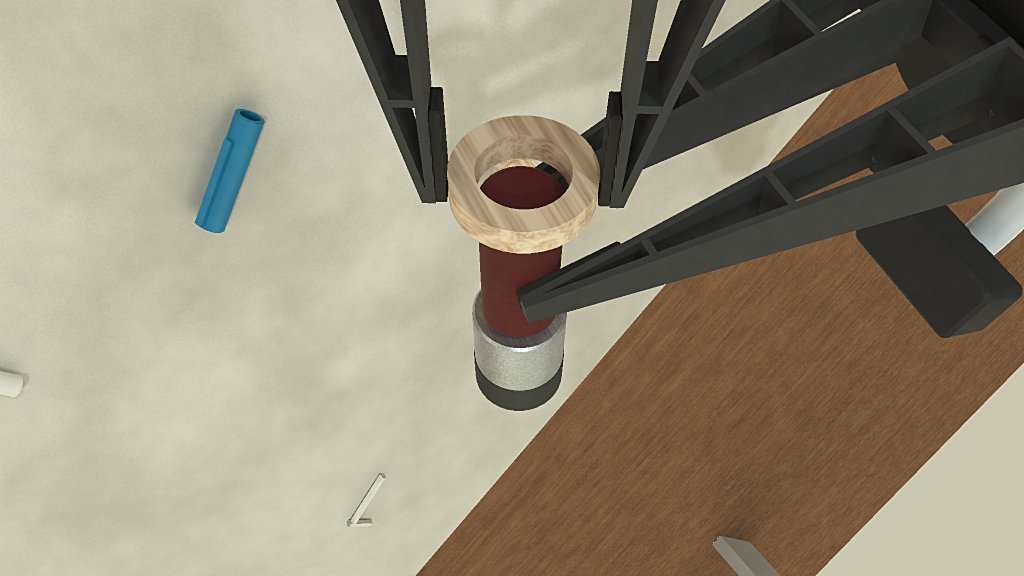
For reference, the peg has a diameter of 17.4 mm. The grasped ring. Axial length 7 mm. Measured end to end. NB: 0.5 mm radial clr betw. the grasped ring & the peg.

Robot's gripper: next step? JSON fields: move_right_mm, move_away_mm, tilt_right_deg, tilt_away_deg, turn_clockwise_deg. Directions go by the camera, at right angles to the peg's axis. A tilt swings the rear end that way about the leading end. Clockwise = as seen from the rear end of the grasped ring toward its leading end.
{"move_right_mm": -0.3, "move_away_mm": 0.3, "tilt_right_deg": 0, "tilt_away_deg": 0, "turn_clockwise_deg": 0}
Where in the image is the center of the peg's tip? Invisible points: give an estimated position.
[521, 193]
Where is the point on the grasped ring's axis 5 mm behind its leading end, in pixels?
[523, 177]
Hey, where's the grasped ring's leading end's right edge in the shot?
[596, 195]
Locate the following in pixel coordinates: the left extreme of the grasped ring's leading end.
[449, 192]
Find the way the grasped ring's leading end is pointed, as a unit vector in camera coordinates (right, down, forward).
[-0.01, 0.55, 0.83]
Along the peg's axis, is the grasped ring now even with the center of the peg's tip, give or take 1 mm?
yes
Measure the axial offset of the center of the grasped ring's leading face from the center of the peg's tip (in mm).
0 mm
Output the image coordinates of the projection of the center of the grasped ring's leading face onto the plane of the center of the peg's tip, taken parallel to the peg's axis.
[522, 195]
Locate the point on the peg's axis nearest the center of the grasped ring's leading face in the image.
[521, 192]
